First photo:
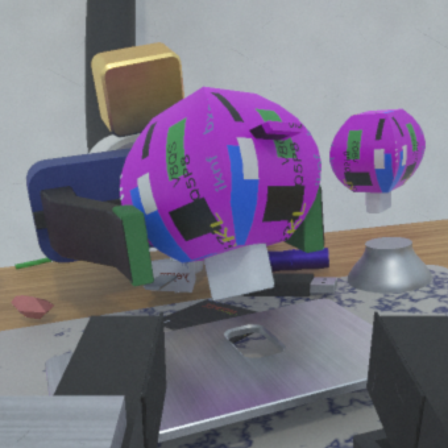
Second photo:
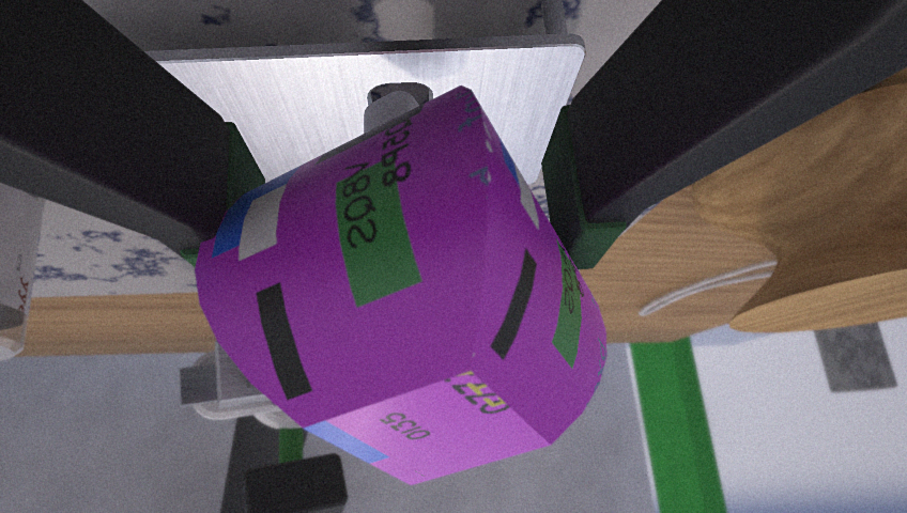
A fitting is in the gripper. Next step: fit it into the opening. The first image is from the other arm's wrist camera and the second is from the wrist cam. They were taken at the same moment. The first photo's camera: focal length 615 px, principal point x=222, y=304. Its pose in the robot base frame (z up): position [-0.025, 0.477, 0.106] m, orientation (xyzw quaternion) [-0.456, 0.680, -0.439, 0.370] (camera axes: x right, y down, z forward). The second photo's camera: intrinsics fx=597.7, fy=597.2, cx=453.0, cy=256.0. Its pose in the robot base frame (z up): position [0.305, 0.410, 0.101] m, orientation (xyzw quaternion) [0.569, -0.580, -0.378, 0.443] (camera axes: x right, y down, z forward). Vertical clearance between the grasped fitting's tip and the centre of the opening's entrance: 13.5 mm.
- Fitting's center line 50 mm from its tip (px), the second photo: x=426, y=315
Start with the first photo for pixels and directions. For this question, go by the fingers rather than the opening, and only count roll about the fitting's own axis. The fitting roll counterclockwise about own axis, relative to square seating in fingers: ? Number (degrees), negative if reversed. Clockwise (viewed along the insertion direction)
28
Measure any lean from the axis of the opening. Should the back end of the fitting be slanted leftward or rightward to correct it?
It should be slanted rightward.
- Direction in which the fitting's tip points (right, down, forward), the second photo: [-0.10, -0.76, 0.64]
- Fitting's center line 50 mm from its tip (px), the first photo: x=215, y=164
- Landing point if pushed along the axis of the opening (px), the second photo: x=408, y=86
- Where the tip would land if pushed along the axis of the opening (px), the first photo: x=246, y=327
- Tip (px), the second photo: x=411, y=136
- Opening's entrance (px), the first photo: x=253, y=340
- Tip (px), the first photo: x=242, y=293
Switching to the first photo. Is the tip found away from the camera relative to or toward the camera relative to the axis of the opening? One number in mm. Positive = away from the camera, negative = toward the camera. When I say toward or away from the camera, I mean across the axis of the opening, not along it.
13.3
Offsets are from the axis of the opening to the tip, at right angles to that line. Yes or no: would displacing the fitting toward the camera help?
Yes
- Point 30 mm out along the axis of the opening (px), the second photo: x=408, y=225
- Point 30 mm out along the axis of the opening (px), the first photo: x=246, y=261
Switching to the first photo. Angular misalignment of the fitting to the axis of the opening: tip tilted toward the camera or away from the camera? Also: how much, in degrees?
Toward, 20 deg
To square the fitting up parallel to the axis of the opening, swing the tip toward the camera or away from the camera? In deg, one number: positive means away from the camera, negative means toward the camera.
20
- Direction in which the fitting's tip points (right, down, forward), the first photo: [0.20, 0.98, -0.01]
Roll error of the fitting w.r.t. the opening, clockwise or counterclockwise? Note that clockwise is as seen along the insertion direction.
Counterclockwise
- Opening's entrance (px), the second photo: x=401, y=117
